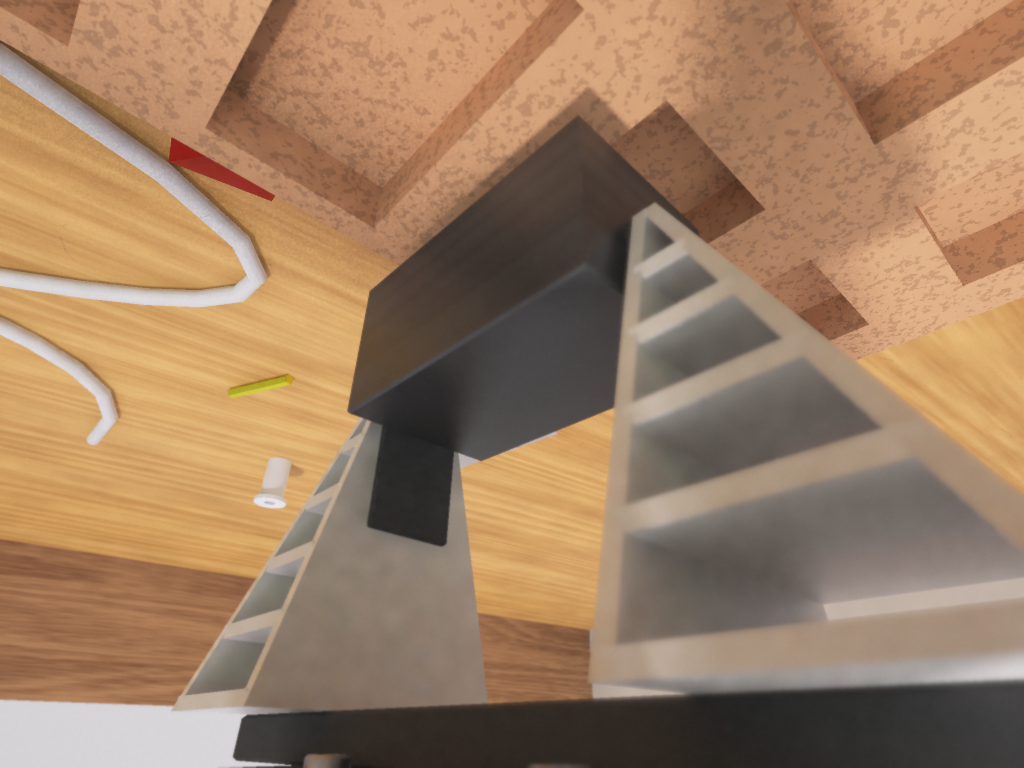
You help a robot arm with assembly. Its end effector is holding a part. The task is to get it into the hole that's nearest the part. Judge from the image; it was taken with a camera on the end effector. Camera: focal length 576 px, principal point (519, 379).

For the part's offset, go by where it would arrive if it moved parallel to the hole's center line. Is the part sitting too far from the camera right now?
No

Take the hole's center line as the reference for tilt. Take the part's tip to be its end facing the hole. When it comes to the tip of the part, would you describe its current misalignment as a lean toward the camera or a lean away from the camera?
Toward

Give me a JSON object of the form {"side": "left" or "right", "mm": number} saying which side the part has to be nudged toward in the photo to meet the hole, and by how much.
{"side": "right", "mm": 13.1}

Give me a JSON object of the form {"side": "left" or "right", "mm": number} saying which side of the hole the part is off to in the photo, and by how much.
{"side": "left", "mm": 13.1}
